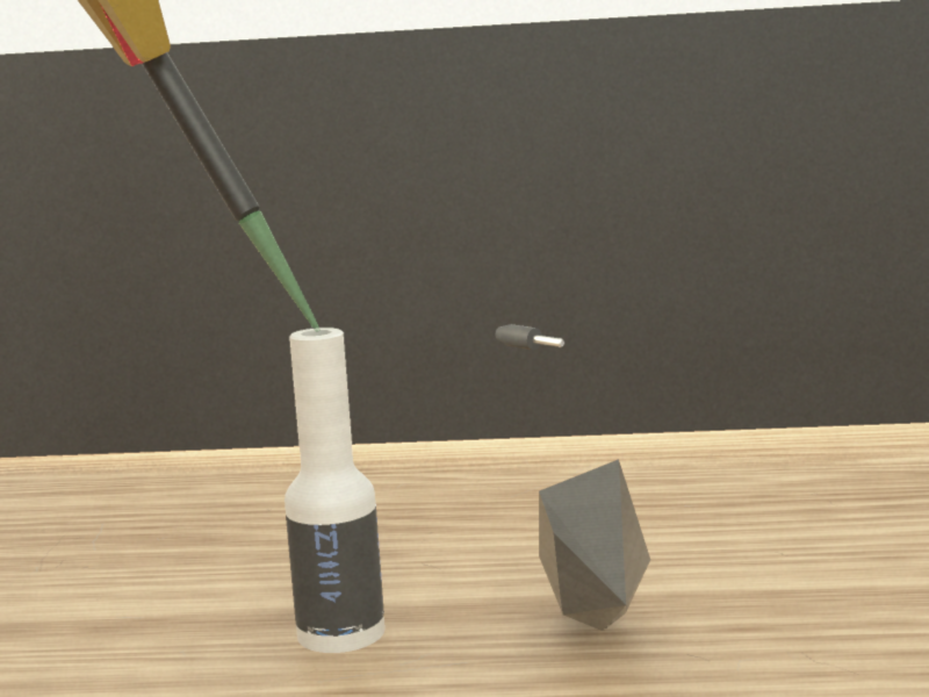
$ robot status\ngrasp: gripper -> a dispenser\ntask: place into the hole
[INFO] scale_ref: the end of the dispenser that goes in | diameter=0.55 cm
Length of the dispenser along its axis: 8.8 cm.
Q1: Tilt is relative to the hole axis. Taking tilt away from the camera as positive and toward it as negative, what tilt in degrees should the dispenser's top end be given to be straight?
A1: -15°

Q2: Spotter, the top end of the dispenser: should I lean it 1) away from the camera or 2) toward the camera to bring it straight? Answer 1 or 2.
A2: 2

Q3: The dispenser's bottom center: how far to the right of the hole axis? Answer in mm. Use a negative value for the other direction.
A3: 0

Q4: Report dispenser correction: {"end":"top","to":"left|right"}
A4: {"end":"top","to":"right"}

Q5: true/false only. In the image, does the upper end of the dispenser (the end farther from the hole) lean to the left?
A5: true
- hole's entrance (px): (316, 333)
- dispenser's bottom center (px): (318, 331)
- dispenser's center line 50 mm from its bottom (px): (201, 135)
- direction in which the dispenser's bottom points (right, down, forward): [0.51, 0.86, 0.02]

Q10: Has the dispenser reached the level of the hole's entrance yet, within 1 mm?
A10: yes
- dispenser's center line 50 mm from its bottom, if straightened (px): (299, 99)
